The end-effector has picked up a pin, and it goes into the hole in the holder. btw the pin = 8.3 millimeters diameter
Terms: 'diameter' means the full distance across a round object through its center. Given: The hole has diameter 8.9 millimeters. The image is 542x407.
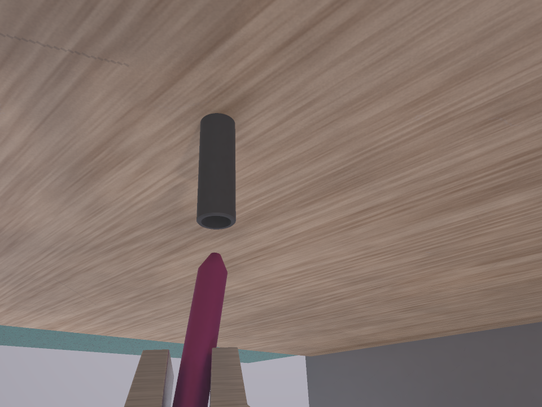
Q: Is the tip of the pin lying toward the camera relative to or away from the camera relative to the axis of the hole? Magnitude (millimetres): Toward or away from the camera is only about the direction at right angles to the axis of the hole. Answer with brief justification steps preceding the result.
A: Tip at (215, 254), hole at (216, 222)
Gap along the axis ≈ 10.2 mm
Pushed straight in, it lands at (216, 222)
Its miss has a component of 0.1 px away from the camera
Scale that way ≈ 1.39 px/mm
Offset = 0.1 / 1.39 = 0.1 mm
So: Away, 0.1 mm
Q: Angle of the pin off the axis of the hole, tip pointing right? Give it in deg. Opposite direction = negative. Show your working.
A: Tip at (215, 254)
30 mm back along its center line: (197, 364)
If it were straight, that would be at (213, 365)
The difference has a component of 16.6 px left
At about 3.99 px/mm, that's 16.6 / 3.99 = 4.2 mm
Its back end leans asin(4.2 / 30) = 8° that way, so its tip points right
So: +8
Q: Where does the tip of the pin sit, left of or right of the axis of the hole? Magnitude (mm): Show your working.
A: Tip at (215, 254), hole at (216, 222)
Gap along the axis ≈ 10.2 mm
Pushed straight in, it lands at (216, 222)
Its miss has a component of 0.0 px left
Scale that way ≈ 3.38 px/mm
Offset = 0.0 / 3.38 = 0.0 mm
So: 0.0 mm
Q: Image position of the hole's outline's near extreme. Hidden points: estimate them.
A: (216, 215)
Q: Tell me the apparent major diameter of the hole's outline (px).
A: 30 px
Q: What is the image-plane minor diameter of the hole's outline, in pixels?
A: 12 px
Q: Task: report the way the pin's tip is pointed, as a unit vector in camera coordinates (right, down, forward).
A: [0.09, -0.86, 0.50]
